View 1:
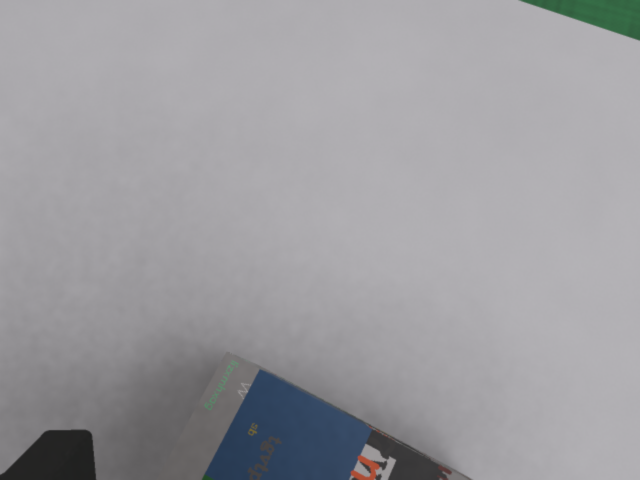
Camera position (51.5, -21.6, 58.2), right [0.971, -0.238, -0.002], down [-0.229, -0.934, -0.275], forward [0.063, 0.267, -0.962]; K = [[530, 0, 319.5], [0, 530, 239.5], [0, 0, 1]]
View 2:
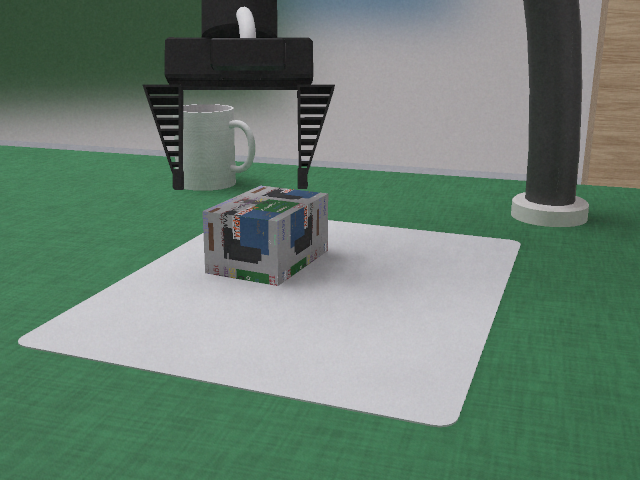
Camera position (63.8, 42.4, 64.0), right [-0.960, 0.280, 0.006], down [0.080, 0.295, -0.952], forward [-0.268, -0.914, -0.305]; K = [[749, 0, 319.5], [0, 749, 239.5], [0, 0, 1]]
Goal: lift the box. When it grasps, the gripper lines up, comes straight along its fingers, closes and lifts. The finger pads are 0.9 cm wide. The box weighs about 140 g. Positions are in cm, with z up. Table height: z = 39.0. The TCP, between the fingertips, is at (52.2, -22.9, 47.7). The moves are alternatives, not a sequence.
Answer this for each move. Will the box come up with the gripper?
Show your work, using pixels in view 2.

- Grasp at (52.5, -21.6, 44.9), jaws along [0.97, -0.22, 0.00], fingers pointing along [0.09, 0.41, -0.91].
Open fingertips: (183, 222) and (298, 221)
Their height above the table: 5.9 cm
Way in: clear.
The fingers overlap it by 0.5 cm from their tips.
They meet a corner or a slope.
That's too steep for friction to hold.
Answer: No.

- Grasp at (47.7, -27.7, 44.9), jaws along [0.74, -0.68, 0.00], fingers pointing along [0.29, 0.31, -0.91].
Open fingertips: (232, 195) and (323, 208)
Their height above the table: 5.9 cm
Way in: clear.
The fingers overlap it by 0.5 cm from their tips.
Width at the pads: 7.8 cm
Once gripped, the pads press on it head-on.
Weight: about 140 g
Center of mass: (268, 232)
The pads can hold that.
Answer: Yes.

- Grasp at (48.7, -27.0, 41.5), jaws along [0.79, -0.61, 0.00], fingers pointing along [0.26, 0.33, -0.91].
Open fingertips: (223, 232) and (318, 243)
Their height above the table: 2.5 cm
Way in: clear.
The fingers overlap it by 4.3 cm from their tips.
Width at the pads: 7.9 cm
Once gripped, the pads press on it head-on.
Weight: about 140 g
Center of mass: (268, 232)
The pads can hold that.
Answer: Yes.
